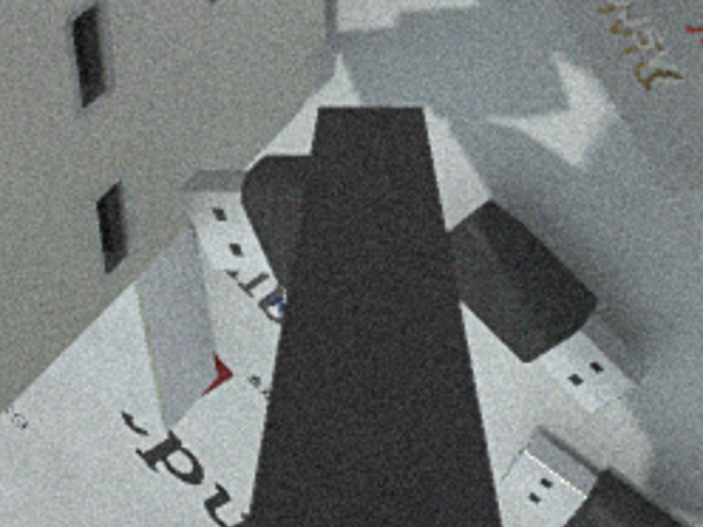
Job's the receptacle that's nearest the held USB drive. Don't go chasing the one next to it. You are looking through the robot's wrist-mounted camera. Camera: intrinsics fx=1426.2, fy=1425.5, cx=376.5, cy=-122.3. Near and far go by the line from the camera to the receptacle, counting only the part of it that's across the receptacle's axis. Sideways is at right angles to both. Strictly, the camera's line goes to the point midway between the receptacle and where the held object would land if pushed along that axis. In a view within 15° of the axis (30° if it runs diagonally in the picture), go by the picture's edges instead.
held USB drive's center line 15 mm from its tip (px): (296, 223)
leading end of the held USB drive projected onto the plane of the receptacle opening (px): (158, 198)
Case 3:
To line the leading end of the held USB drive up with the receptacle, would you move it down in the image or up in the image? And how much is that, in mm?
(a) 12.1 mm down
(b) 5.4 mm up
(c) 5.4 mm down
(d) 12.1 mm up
c
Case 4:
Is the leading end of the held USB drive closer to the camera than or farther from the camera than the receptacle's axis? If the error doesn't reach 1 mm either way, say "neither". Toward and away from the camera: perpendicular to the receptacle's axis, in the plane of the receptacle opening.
farther
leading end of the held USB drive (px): (205, 219)
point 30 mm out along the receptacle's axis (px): (321, 324)
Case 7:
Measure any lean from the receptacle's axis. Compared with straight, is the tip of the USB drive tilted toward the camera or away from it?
The tip is tilted 19° away from the camera.
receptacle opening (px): (113, 227)
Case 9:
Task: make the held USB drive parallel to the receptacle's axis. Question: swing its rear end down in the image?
yes
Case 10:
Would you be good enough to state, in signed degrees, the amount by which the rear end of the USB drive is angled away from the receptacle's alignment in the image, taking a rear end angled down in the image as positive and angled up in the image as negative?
-14°
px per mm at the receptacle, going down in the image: 8.6
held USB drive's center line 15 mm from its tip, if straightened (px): (306, 264)
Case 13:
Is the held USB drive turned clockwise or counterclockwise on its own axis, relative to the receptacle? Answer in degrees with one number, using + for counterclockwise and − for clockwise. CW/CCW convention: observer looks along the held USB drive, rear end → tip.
0
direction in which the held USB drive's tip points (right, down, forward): [-0.79, 0.11, 0.61]
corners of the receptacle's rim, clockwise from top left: (95, 201), (121, 177), (130, 251), (105, 276)
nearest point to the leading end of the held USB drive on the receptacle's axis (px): (162, 250)
